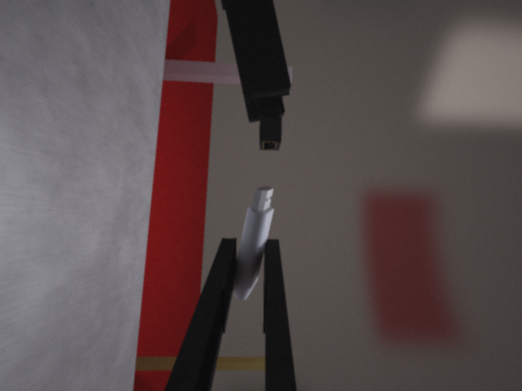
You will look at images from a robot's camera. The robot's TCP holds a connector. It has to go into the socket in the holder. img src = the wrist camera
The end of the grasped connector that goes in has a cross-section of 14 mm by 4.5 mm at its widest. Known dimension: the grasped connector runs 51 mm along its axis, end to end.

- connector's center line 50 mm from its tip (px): x=243, y=291

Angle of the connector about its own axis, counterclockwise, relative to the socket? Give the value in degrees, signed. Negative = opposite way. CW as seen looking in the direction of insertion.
15
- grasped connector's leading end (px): x=265, y=188
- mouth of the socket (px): x=269, y=146
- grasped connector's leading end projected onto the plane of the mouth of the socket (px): x=266, y=144
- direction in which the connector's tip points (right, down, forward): [0.21, -0.96, -0.17]

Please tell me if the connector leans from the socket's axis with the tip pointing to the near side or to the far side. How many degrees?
near side, 11°
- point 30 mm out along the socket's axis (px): x=268, y=213

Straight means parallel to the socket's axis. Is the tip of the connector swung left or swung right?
It's swung right.
